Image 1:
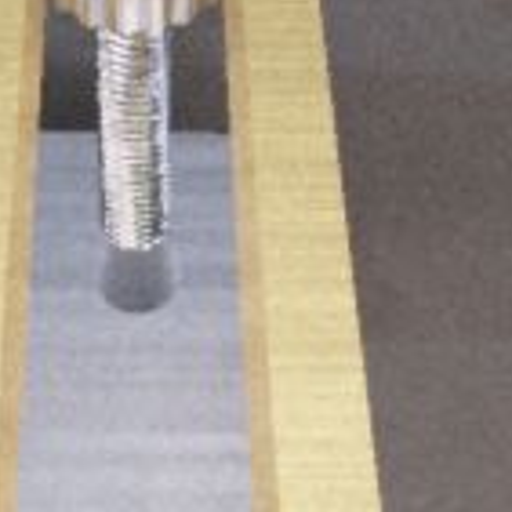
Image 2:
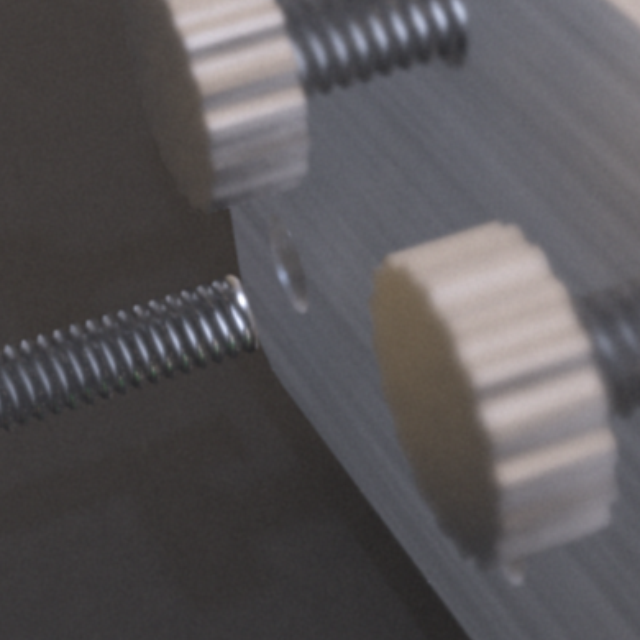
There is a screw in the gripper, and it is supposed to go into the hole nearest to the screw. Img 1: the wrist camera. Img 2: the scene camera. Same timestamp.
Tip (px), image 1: [134, 220]
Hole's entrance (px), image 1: [137, 272]
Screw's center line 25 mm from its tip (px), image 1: [134, 45]
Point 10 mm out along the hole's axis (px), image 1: [137, 210]
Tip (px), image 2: [243, 312]
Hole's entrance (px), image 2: [288, 264]
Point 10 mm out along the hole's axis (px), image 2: [156, 305]
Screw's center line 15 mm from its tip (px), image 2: [44, 376]
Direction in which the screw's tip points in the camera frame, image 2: [0.90, -0.28, 0.33]
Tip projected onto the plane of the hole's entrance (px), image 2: [293, 296]
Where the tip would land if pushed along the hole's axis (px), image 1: [134, 244]
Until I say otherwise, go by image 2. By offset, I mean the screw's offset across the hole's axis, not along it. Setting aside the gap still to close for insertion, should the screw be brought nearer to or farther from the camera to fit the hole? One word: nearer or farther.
nearer
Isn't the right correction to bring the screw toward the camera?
Yes
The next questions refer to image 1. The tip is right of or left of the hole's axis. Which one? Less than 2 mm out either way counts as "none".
none
